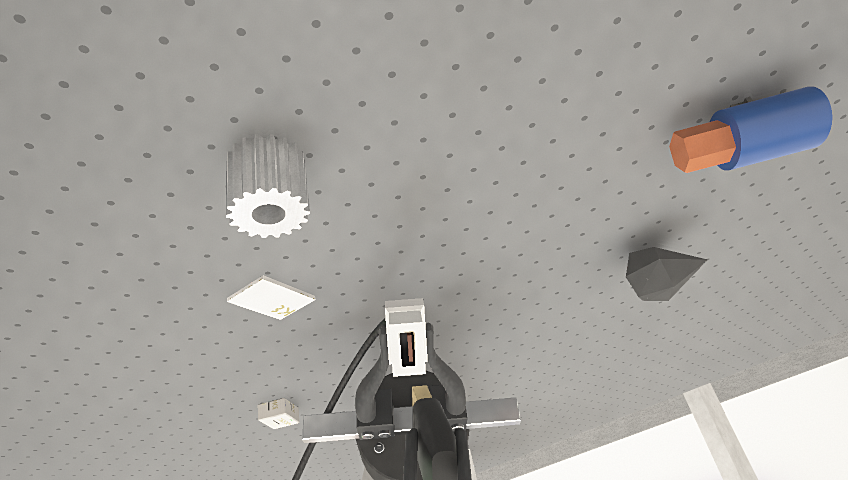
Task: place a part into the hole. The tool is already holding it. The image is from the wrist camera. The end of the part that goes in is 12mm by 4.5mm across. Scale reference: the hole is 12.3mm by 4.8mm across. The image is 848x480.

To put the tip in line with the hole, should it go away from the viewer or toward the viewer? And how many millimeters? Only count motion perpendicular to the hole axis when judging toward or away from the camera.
6 mm toward

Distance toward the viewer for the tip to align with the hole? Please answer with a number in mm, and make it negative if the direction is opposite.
6

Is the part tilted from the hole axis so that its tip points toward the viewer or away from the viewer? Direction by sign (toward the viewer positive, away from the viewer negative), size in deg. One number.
-2

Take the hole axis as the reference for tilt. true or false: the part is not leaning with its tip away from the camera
false

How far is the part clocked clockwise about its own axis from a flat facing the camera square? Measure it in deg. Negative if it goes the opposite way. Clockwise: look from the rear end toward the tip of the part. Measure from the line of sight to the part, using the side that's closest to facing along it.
18

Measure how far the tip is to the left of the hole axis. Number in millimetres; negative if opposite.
-2

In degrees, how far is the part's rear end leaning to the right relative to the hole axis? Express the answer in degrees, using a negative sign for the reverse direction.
6

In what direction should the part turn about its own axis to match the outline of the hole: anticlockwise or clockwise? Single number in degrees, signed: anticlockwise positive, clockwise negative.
3
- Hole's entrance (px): (407, 349)
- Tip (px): (419, 405)
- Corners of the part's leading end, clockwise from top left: (411, 386), (427, 385), (427, 423), (412, 425)
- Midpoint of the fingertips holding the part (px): (436, 433)
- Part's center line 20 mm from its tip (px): (431, 438)
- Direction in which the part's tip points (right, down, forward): [-0.16, -0.14, 0.98]
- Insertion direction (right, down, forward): [-0.06, -0.18, 0.98]
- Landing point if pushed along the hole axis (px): (415, 364)
